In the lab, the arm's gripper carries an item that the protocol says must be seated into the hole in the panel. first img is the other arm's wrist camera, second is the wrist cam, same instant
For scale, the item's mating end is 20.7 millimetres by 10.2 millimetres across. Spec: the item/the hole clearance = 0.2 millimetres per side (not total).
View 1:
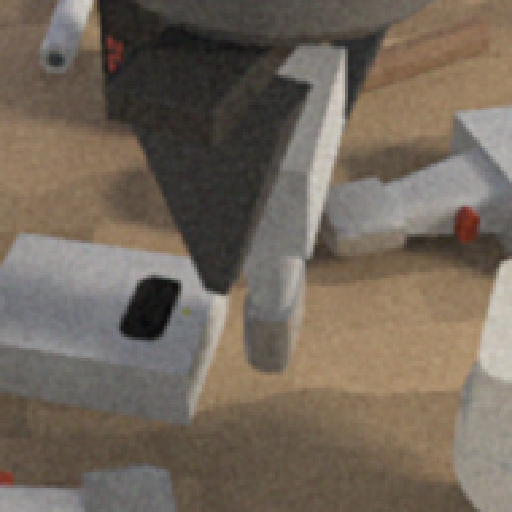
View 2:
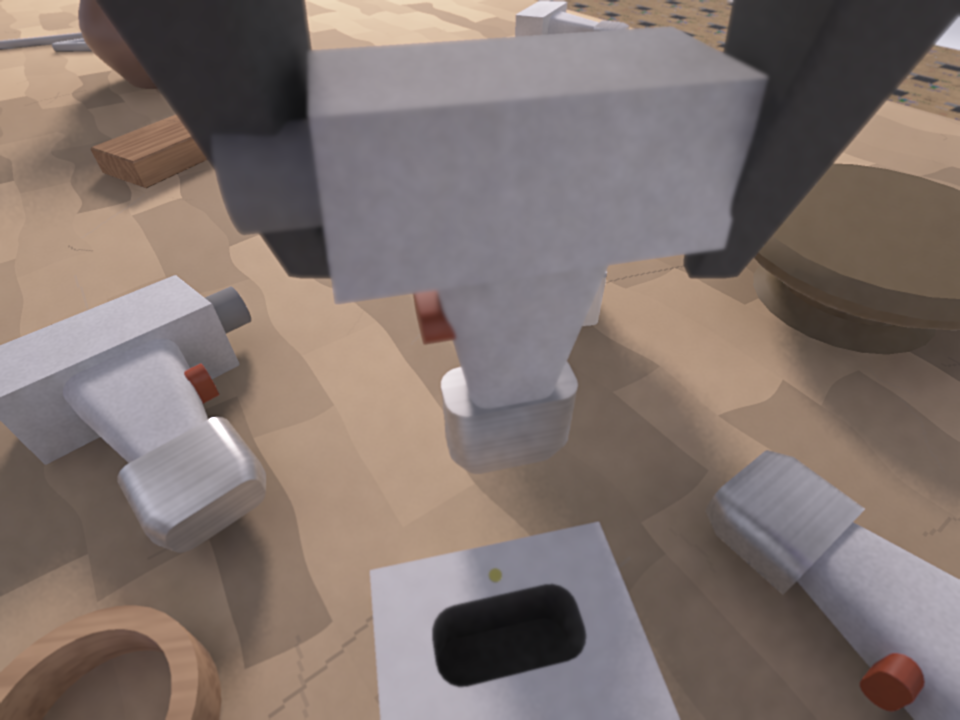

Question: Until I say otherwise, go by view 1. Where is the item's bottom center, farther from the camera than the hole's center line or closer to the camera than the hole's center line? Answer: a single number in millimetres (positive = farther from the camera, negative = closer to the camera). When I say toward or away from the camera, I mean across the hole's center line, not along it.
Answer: -14

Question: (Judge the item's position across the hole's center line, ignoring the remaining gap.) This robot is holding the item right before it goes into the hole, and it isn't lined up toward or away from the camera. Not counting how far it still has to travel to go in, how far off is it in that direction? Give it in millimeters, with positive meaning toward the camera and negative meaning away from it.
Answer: +14 mm

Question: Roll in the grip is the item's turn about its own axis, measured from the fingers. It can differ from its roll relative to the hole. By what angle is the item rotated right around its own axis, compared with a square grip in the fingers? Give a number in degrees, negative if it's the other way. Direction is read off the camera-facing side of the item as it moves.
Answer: +14

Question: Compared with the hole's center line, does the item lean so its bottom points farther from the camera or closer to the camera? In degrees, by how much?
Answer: 0°

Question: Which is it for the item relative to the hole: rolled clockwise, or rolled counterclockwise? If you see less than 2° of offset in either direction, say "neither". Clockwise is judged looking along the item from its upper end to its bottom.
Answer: neither
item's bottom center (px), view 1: (273, 344)
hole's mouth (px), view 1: (150, 307)
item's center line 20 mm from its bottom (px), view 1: (274, 274)
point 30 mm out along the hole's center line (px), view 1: (143, 201)
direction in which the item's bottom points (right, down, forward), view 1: [0.04, 0.76, 0.65]
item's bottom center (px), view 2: (506, 448)
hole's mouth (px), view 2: (508, 632)
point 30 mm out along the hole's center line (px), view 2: (518, 525)
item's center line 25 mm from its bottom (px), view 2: (511, 344)
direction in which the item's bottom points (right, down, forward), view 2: [0.00, 0.71, 0.70]
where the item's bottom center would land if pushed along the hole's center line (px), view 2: (505, 453)
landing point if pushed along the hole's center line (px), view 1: (273, 349)

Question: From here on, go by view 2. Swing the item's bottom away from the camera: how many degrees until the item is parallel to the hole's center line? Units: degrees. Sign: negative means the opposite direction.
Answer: 0
